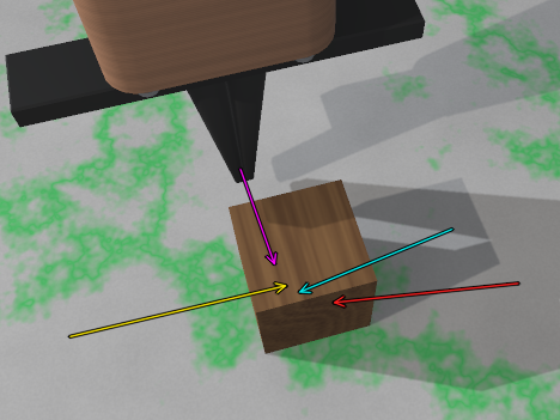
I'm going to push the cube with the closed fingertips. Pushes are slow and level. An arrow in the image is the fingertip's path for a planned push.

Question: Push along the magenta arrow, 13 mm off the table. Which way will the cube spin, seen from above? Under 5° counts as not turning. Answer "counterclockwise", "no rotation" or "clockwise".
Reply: counterclockwise
